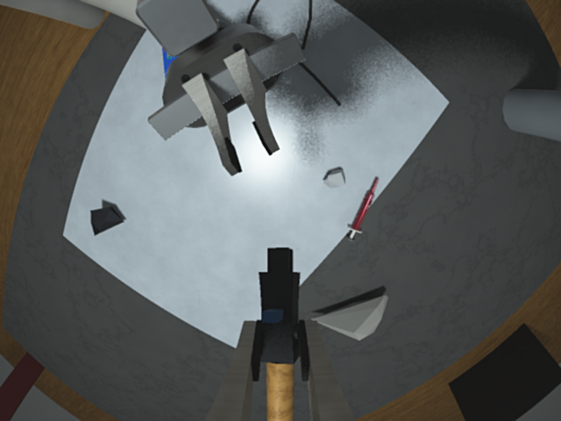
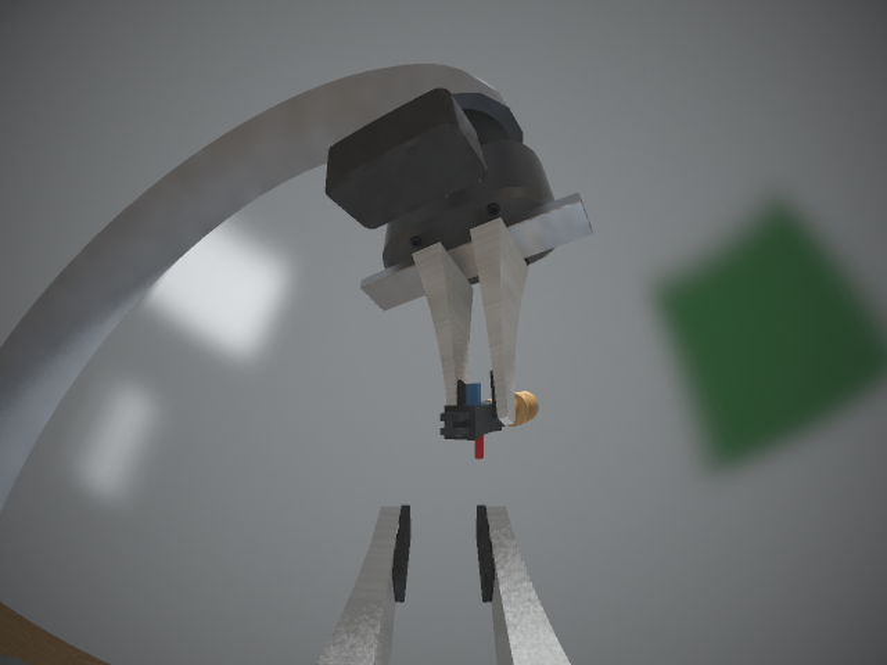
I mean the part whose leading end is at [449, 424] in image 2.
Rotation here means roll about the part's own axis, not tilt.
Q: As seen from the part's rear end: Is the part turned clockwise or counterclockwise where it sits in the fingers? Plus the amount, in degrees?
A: counterclockwise, 14°

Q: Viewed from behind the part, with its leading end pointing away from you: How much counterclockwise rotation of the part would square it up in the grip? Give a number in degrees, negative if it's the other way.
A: -14

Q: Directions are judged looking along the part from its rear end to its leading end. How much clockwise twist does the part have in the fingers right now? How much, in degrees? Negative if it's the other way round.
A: -14
